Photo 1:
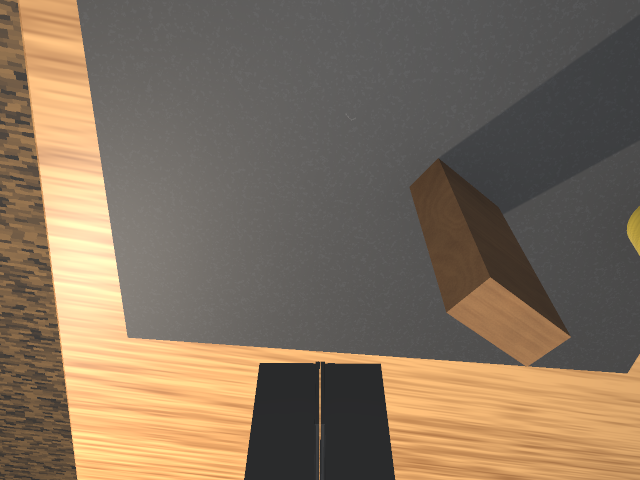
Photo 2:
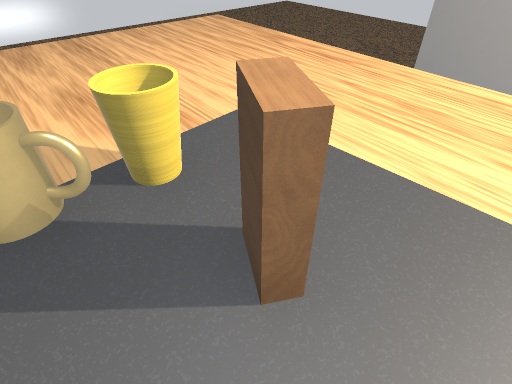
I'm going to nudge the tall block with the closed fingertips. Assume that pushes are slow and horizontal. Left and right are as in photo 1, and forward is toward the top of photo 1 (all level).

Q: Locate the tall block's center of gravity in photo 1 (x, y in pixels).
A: [477, 250]
